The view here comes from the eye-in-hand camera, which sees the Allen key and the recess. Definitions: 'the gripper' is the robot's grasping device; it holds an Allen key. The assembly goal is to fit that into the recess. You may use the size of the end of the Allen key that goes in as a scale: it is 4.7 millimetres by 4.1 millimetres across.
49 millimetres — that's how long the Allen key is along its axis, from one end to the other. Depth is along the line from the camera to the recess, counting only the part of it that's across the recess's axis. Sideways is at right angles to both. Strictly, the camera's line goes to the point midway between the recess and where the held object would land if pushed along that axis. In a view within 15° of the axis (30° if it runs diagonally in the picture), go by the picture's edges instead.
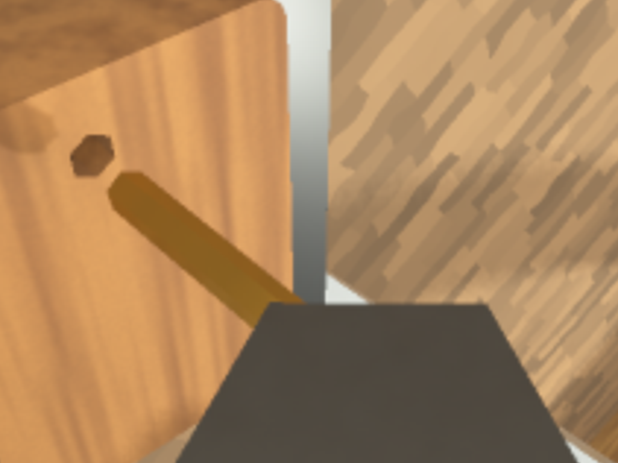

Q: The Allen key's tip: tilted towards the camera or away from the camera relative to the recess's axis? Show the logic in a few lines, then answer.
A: If it were straight, the Allen key would be seen about 47° from end-on
It's seen about 43° from end-on
Its rear end leans 47 - 43 = 4° towards the camera, so its tip points away from the camera
=> Away
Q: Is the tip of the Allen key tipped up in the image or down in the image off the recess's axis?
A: Down
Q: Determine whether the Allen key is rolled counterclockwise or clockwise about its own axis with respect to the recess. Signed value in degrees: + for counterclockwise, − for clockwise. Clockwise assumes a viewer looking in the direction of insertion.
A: +5
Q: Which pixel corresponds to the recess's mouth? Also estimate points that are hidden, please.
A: x=92, y=156
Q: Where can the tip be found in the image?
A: x=125, y=189
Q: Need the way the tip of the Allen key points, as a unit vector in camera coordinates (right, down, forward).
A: [-0.67, -0.56, 0.48]
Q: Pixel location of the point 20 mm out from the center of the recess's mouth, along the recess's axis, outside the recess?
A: x=209, y=266
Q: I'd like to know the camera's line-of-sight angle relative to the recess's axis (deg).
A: 45
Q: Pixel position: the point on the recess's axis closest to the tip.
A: x=127, y=189
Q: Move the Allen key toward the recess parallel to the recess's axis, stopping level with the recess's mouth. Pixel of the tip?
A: x=90, y=155
